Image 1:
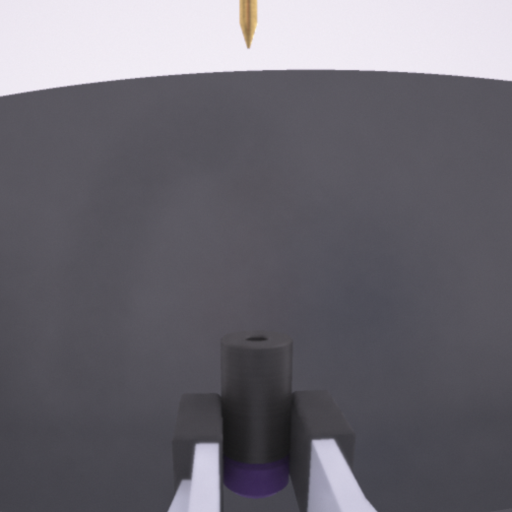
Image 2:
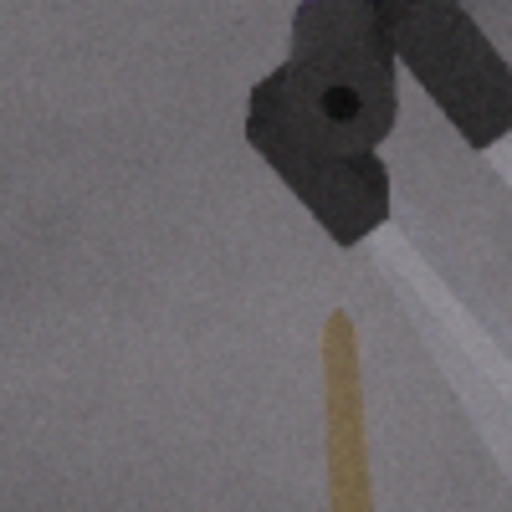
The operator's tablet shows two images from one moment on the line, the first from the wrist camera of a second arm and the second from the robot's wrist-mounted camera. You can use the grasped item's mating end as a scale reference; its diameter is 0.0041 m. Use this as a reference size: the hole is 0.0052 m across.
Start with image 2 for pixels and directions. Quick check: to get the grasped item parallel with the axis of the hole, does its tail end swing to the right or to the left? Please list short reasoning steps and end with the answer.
Tip at (337, 309)
30 mm back along its center line: (347, 451)
If it were straight, that would be at (335, 445)
The difference has a component of 11.6 px to the right
At about 10.63 px/mm, that's 11.6 / 10.63 = 1.1 mm
Its tail end leans asin(1.1 / 30) = 2° that way, so its tip points to the left
Answer: Left
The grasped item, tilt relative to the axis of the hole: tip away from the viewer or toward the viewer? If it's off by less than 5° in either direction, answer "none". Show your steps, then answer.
If it were straight, the grasped item would be seen about 25° from end-on
It's seen about 27° from end-on
Its tail end leans 27 - 25 = 2° away from the viewer, so its tip points toward the viewer
Answer: none
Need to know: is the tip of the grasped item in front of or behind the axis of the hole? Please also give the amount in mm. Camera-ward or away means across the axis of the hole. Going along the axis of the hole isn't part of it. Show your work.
Image 2: tip at (337, 309), hole at (341, 105)
Image 1: tip at (248, 48), hole at (256, 337)
Let g be the gap along the axis, d the offset away from image 2's camera, and s the offset to the right in image 2
s ≈ 0.0 mm
In image 2 it looks 22.2 mm out along the axis: 0.32 g + 0.95 d = 22.2
In image 1 it looks 61.8 mm out along the axis: 0.97 g - 0.19 d - 0.13 s = 61.8
Solving: g = 64.1 mm, d = 1.8 mm
Answer: Behind, 1.8 mm
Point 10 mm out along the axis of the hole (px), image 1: (256, 293)
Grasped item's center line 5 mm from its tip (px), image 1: (248, 27)
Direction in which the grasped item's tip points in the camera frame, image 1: [0.00, 0.98, 0.18]
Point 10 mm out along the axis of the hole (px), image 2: (340, 129)
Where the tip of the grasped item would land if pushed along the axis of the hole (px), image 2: (340, 115)
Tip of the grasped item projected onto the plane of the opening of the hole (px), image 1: (252, 339)
